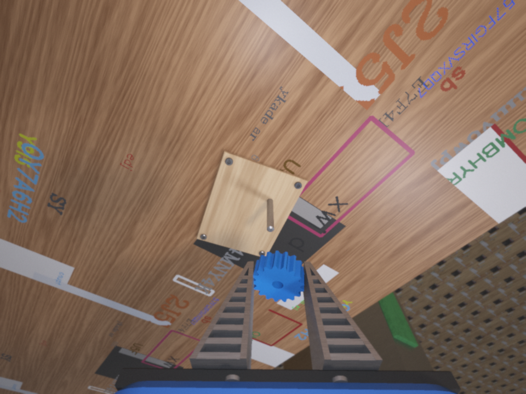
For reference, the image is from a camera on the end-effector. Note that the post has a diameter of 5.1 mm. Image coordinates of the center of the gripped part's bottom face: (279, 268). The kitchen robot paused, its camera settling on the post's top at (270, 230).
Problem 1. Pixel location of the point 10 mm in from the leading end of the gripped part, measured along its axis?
(277, 283)

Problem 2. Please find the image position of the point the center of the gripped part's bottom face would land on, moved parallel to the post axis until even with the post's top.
(277, 224)

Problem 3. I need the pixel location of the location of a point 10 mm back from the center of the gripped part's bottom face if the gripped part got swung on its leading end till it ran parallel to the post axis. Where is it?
(280, 284)

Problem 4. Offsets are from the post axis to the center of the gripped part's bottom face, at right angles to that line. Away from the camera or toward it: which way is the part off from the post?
toward

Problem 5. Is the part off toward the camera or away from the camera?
toward the camera

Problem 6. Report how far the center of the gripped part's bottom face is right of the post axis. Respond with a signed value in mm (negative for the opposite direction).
5

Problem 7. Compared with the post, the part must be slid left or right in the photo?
Left

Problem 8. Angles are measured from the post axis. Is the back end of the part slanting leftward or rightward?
It slants leftward.

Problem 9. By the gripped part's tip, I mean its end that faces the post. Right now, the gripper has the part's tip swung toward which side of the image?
Right

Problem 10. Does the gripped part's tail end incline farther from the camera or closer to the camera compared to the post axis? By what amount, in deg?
1 deg closer
